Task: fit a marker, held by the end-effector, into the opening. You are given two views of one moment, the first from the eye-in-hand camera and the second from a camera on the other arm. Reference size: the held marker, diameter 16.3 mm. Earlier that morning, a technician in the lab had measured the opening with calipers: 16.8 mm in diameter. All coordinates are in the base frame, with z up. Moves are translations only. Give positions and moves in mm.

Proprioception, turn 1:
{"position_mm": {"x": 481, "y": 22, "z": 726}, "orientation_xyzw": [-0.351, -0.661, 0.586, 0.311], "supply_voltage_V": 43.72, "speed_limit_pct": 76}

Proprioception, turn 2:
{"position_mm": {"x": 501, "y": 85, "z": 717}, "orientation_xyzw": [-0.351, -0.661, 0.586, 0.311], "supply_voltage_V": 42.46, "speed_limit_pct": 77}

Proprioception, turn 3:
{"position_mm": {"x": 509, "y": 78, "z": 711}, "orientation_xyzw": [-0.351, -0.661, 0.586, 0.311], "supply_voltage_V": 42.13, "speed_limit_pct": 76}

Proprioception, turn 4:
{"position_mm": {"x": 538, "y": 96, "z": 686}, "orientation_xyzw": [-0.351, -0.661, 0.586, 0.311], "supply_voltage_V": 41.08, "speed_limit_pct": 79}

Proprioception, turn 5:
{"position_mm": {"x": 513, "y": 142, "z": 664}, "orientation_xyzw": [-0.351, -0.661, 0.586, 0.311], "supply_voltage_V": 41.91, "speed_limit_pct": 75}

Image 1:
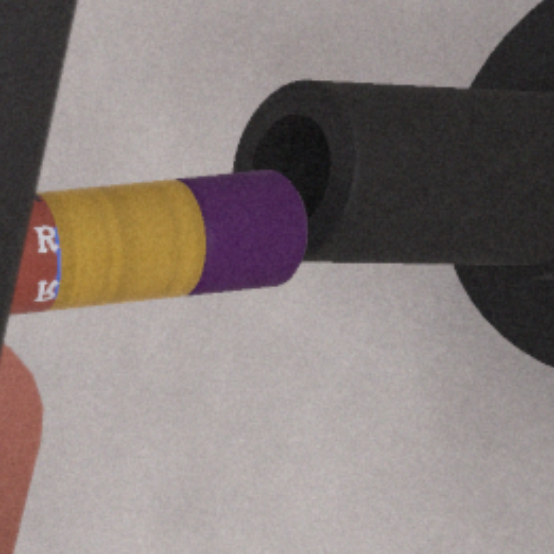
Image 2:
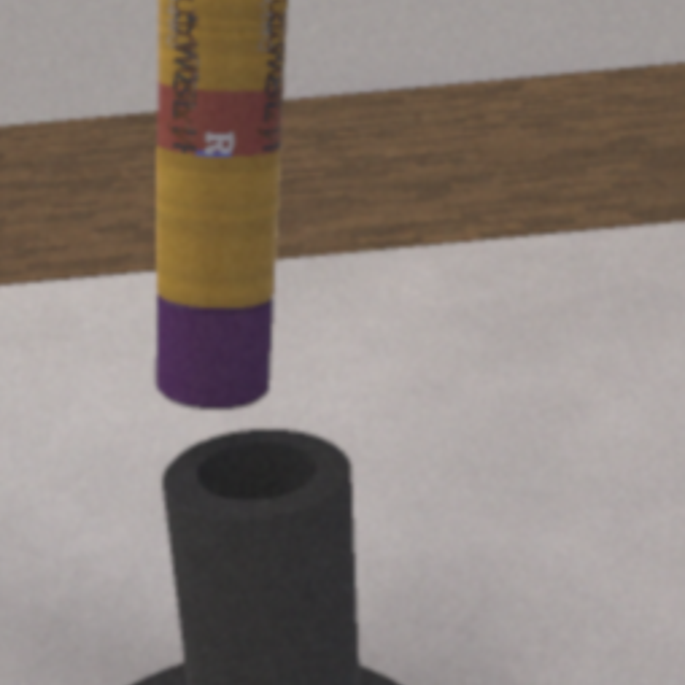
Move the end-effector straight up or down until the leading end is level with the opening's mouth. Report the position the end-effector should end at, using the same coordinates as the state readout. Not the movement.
{"x": 513, "y": 142, "z": 656}
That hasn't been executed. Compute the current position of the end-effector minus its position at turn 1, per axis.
{"x": 32, "y": 120, "z": -62}
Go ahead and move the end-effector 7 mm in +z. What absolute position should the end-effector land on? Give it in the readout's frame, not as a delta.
{"x": 513, "y": 142, "z": 671}
